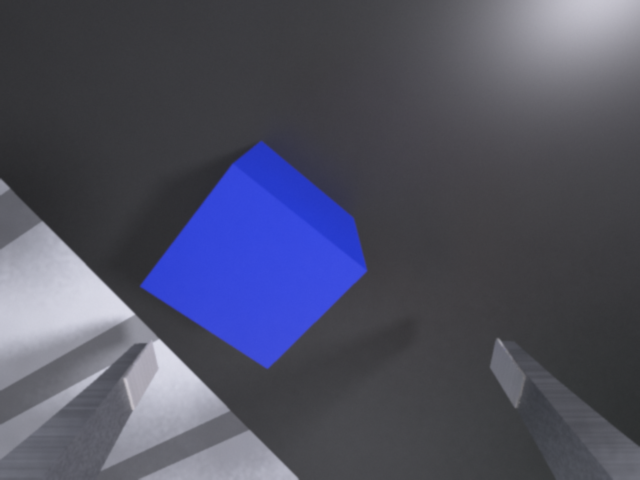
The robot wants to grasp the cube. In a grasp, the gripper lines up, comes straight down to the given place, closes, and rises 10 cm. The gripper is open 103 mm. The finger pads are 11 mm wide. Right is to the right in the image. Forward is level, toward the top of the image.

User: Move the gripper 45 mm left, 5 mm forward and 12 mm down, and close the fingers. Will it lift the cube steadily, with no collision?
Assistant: No

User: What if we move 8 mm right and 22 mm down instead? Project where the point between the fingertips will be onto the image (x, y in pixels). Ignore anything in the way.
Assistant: (346, 313)

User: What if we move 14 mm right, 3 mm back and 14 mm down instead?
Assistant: (364, 332)

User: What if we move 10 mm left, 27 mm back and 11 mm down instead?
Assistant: (296, 394)

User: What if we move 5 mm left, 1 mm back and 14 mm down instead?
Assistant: (307, 329)
